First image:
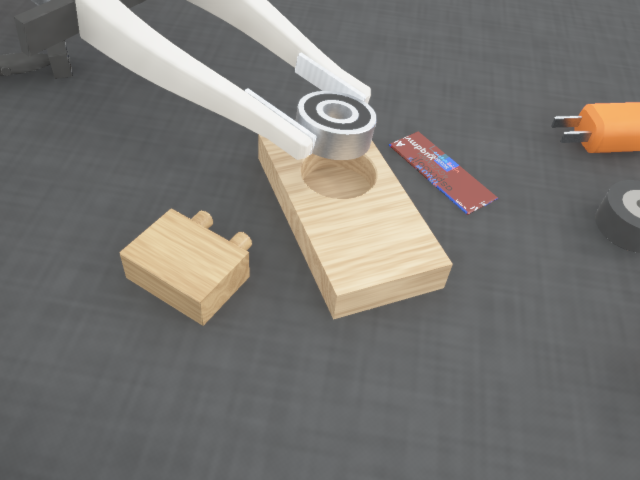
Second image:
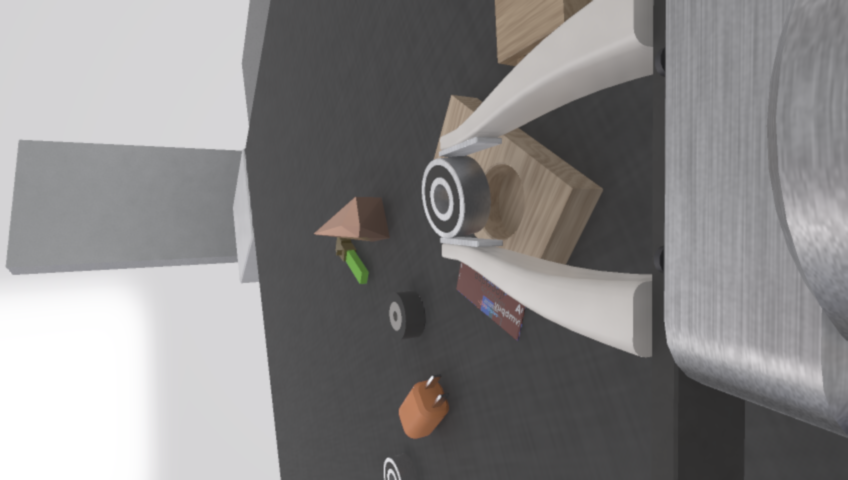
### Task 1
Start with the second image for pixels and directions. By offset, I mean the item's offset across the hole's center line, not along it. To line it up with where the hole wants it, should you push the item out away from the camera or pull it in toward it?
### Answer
Push out

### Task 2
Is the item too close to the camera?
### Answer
Yes.

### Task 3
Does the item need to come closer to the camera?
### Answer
No.

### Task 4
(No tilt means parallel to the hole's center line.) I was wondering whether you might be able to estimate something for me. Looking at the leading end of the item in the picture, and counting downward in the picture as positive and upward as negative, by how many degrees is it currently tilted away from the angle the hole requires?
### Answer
-8°

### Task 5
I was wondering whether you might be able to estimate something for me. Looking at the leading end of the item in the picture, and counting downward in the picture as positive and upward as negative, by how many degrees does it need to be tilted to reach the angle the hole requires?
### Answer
+8°

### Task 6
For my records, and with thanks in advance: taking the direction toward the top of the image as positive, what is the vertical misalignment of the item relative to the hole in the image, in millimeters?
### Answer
+3.1 mm

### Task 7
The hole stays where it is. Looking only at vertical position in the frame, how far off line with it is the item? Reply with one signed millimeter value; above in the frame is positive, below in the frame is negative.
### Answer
+3.1 mm

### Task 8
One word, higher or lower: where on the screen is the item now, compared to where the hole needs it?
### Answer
higher
